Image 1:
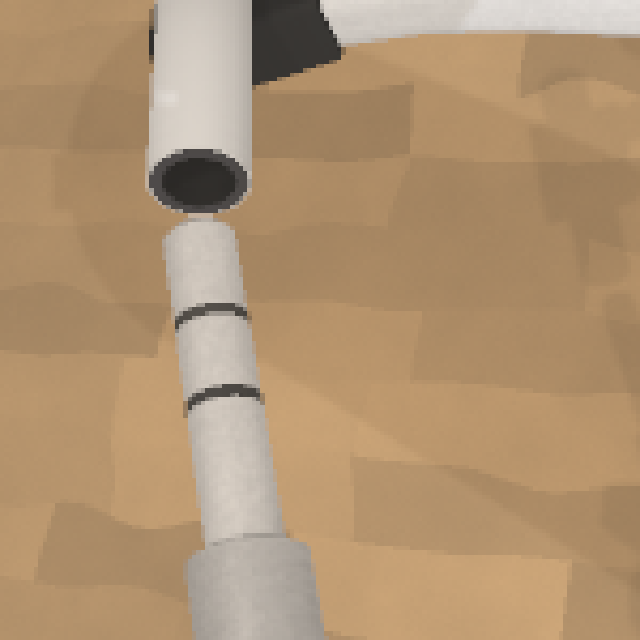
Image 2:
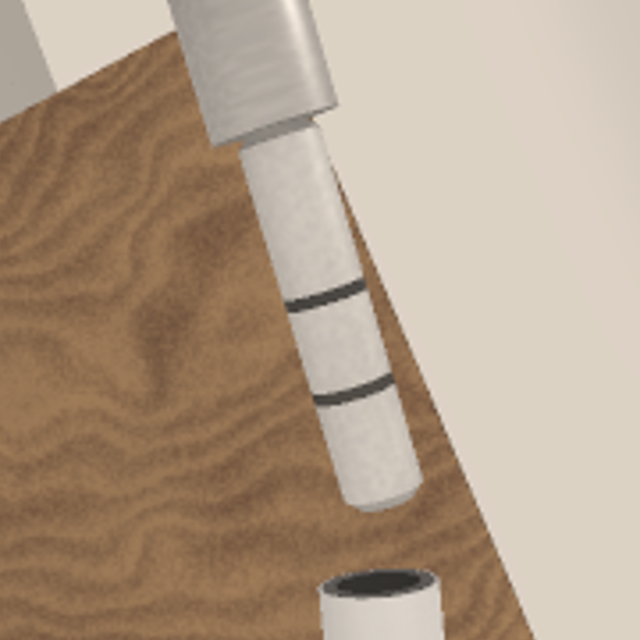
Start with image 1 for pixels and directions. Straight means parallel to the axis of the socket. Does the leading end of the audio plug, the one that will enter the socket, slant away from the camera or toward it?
toward
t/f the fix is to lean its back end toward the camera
true
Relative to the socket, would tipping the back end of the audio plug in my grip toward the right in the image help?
No
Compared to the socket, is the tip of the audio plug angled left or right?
Left.
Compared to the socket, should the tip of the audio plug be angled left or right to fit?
Right.
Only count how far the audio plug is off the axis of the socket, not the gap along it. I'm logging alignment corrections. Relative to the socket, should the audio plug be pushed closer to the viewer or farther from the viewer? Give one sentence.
It should be pushed farther from the viewer.
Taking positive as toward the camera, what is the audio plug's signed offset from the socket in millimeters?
+1.4 mm
